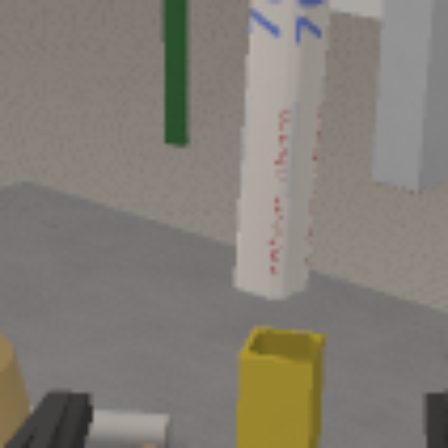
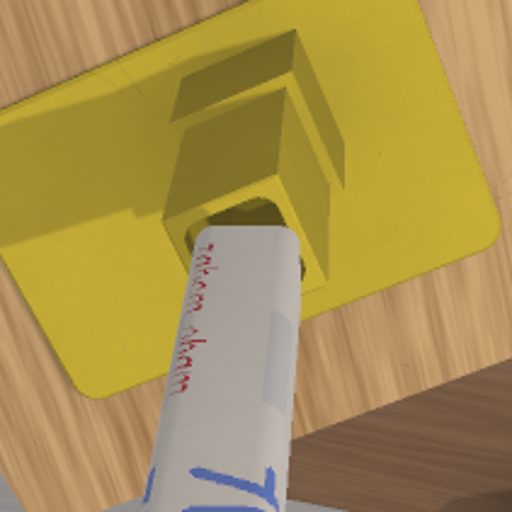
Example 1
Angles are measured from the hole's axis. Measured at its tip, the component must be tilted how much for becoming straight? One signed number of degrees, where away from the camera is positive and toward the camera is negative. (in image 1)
+2°

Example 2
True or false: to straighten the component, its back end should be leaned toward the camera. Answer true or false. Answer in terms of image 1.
true

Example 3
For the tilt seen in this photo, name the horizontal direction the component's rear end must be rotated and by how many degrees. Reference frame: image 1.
Left, 2°

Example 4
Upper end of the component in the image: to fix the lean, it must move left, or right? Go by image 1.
left

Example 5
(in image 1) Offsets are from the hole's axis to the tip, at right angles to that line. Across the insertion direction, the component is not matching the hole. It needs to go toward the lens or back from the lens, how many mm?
Back from the lens, 3 mm.

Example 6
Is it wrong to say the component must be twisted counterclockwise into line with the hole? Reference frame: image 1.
No

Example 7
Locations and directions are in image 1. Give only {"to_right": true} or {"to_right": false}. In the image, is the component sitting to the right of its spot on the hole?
{"to_right": false}

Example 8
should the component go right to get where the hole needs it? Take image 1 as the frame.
yes

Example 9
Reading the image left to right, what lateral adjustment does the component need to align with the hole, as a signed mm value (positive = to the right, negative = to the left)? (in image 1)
+3 mm
